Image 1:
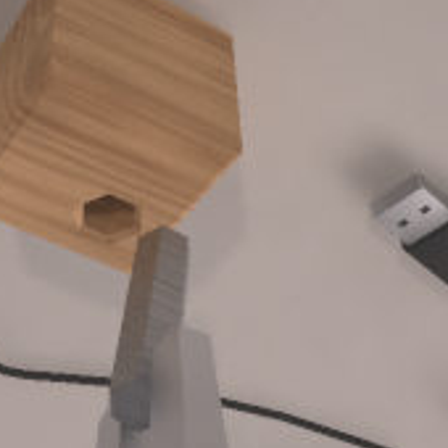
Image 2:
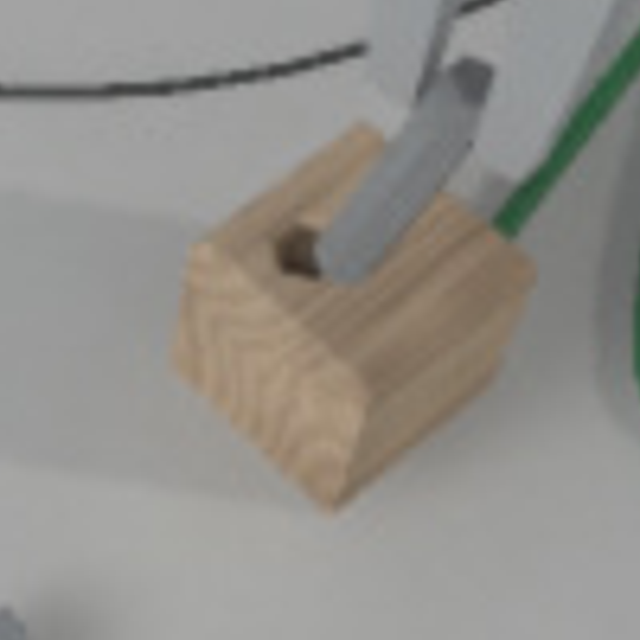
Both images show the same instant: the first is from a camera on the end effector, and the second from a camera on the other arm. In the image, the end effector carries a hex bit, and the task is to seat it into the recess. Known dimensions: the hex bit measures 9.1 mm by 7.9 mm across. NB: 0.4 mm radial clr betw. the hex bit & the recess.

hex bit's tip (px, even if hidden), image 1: x=164, y=248
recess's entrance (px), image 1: x=108, y=219
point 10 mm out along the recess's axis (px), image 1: x=106, y=263
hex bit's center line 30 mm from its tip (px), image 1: x=146, y=366
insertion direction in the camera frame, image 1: [0.01, -0.73, 0.68]
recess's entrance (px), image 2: x=307, y=247
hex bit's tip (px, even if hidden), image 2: x=341, y=262
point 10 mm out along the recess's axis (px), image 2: x=318, y=204
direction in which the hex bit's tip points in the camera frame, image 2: [-0.26, 0.49, 0.84]
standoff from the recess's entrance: 11.3 mm
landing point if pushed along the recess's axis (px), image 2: x=328, y=309
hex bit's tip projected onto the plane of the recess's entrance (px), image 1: x=163, y=197
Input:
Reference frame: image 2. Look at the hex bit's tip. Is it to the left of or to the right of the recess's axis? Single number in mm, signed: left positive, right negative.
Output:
-4.9
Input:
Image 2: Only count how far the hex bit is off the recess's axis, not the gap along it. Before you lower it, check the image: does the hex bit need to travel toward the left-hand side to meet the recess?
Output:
Yes
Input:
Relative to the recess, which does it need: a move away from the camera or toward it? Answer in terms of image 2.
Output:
away
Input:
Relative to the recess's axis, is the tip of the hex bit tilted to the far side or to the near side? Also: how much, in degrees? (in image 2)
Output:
near side, 5°
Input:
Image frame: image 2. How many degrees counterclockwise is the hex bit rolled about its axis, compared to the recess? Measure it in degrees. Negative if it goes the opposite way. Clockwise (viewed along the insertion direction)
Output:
5
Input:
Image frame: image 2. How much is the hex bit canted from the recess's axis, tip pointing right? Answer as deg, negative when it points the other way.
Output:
-15
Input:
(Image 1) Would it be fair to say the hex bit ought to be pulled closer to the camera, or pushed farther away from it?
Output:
pushed
